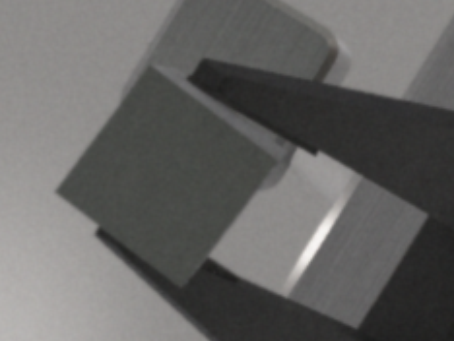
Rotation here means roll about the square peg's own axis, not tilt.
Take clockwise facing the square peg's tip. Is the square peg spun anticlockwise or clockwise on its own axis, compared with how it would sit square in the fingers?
Clockwise

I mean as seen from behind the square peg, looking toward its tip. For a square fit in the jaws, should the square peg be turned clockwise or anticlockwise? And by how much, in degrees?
Clockwise, 5°

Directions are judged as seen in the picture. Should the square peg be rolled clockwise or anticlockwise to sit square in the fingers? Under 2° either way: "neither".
Anticlockwise
